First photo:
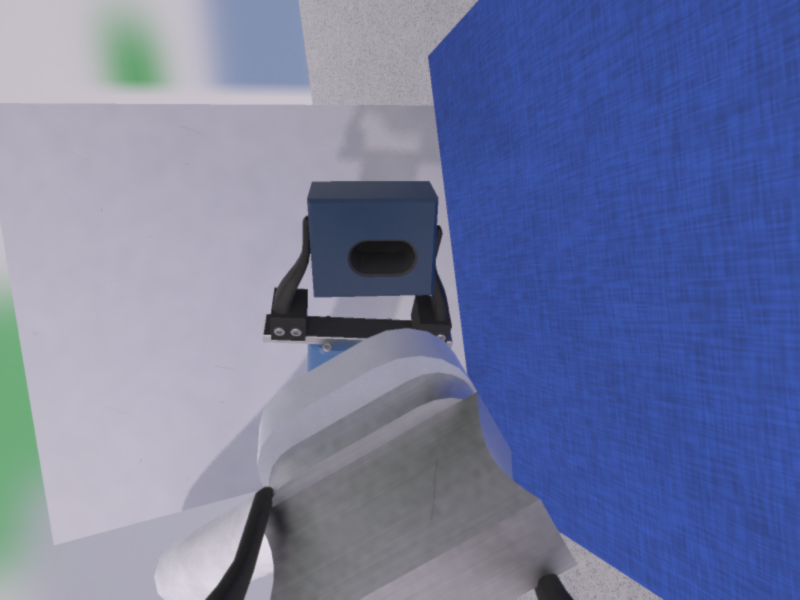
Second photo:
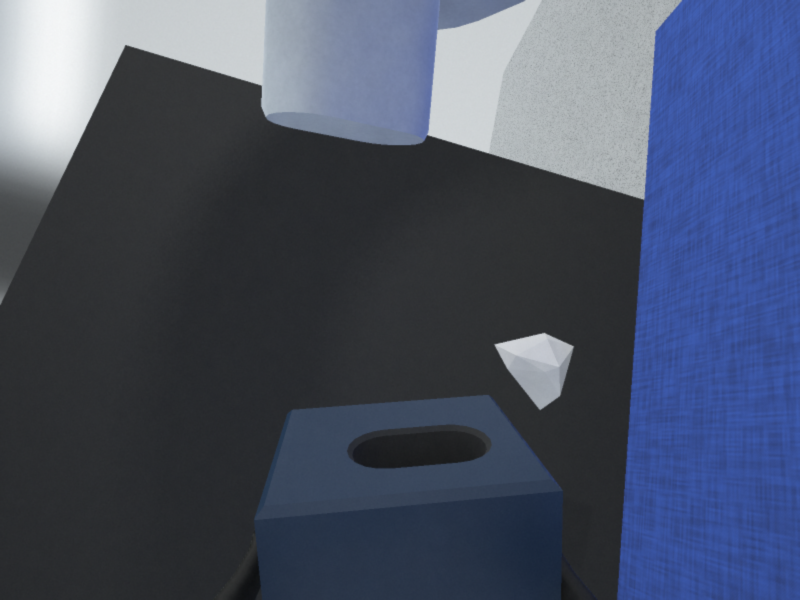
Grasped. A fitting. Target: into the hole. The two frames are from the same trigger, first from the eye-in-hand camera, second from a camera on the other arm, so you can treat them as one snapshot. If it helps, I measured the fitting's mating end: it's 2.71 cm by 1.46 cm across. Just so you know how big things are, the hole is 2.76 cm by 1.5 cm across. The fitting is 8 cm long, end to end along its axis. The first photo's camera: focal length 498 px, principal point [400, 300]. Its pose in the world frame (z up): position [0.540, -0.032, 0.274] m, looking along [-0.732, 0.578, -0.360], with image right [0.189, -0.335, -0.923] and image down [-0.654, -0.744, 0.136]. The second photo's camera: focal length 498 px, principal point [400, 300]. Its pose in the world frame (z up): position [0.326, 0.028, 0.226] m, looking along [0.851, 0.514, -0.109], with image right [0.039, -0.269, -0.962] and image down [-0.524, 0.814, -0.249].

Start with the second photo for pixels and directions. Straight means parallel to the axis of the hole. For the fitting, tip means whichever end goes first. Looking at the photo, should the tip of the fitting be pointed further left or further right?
It should be pointed further right.
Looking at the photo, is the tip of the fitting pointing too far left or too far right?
It's pointing too far left.
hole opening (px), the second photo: [419, 444]
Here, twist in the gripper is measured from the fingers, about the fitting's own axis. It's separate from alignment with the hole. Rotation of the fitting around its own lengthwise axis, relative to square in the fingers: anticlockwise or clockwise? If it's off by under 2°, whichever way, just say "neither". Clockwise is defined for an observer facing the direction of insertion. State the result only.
anticlockwise
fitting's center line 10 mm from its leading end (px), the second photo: [353, 63]
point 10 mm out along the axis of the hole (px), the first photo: [384, 268]
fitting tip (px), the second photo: [349, 130]
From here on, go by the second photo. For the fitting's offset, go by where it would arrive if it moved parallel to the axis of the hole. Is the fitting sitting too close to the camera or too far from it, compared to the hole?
Too close
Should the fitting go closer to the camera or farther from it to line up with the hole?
Farther
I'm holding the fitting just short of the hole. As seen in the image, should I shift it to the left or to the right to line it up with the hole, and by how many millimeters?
To the right, 9.9 mm
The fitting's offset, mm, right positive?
-9.9 mm
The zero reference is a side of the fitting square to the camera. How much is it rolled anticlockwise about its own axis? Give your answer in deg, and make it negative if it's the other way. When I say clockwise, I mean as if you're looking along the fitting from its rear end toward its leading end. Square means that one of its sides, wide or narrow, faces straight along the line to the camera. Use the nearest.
28
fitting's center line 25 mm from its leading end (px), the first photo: [371, 417]
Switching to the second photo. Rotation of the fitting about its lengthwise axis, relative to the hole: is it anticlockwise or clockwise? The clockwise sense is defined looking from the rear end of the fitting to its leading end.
anticlockwise
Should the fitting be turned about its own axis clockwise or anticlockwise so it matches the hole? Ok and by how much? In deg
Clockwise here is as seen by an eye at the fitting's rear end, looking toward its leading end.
28° clockwise
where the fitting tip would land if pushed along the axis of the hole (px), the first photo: [357, 286]
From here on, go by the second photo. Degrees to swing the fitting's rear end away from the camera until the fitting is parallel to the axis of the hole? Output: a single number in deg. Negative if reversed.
-2
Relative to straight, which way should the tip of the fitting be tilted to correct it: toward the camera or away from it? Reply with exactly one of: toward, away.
away
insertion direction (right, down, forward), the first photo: [-0.08, -0.46, 0.88]
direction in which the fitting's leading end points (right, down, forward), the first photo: [-0.21, -0.43, 0.88]
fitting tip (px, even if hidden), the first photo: [359, 367]
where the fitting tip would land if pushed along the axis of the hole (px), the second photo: [369, 483]
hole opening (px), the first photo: [382, 258]
